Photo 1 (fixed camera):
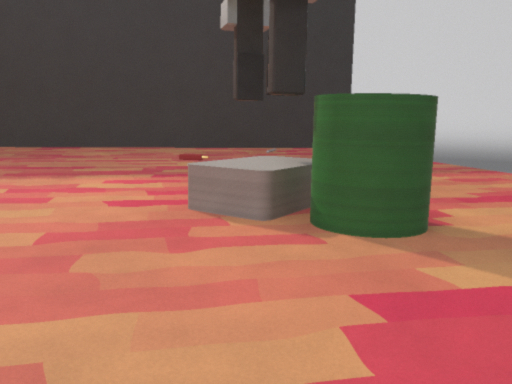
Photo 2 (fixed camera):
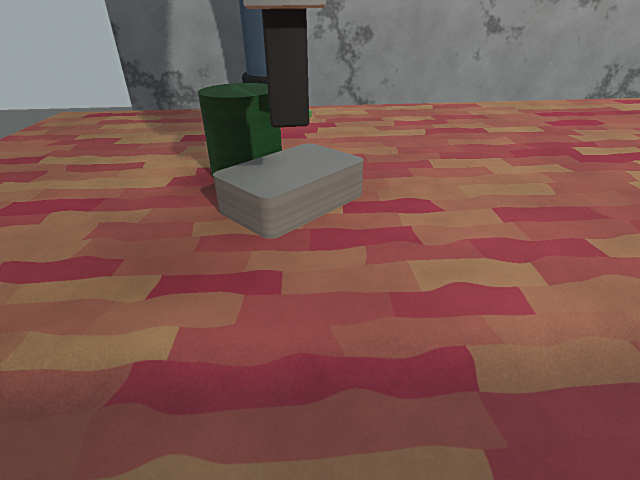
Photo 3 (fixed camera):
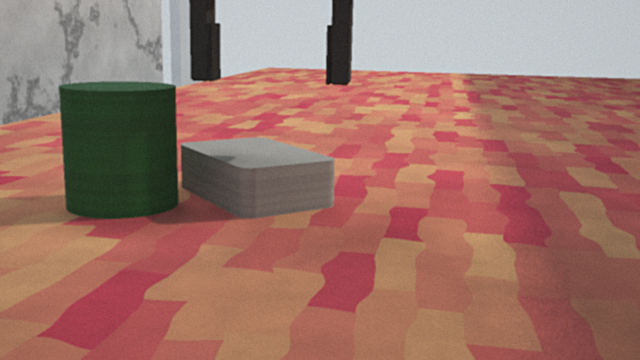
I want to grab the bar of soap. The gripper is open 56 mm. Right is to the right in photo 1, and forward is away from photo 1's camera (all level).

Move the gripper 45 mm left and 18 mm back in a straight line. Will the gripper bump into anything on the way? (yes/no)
no
